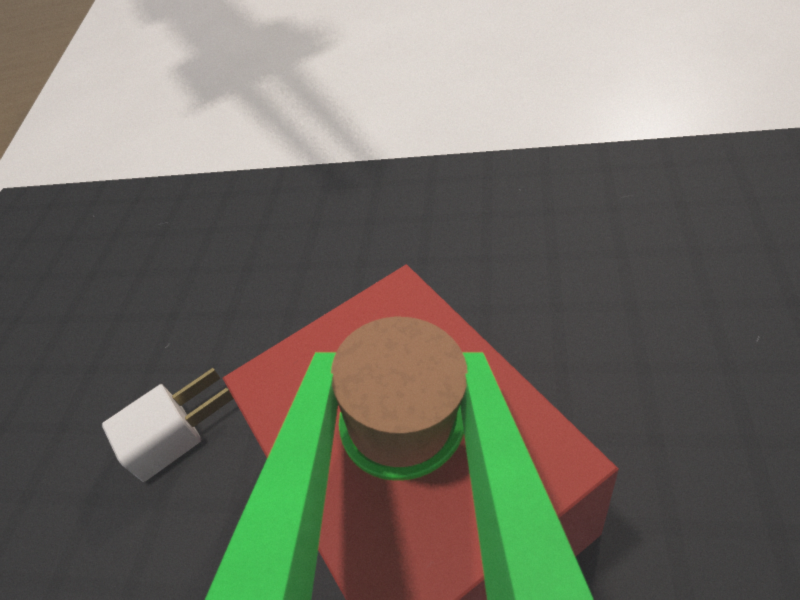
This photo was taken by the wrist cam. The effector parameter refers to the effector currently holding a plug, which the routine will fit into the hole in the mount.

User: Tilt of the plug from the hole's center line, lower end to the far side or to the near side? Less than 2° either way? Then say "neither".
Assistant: Far side
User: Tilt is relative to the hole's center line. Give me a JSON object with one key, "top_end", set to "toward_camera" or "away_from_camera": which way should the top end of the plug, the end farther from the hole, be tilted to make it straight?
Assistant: {"top_end": "away_from_camera"}
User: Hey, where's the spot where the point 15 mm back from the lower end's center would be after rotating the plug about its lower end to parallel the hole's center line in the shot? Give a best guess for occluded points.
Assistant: (389, 387)
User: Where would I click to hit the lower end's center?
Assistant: (399, 416)
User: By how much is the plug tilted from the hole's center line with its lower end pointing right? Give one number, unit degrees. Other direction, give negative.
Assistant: -9.2
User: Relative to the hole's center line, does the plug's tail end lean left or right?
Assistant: Right
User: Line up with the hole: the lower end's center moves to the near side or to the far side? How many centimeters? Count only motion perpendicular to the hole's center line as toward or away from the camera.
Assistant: 0.25 cm to the far side
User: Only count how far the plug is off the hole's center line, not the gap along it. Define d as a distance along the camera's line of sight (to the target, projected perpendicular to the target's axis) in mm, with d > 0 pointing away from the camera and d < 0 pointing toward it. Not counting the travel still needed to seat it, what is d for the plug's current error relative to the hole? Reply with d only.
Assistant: -2.5
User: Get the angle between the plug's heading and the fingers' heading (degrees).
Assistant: 64.8
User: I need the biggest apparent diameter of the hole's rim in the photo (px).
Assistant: 113
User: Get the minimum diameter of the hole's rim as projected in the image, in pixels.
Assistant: 98
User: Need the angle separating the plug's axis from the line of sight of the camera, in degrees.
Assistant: 28.3
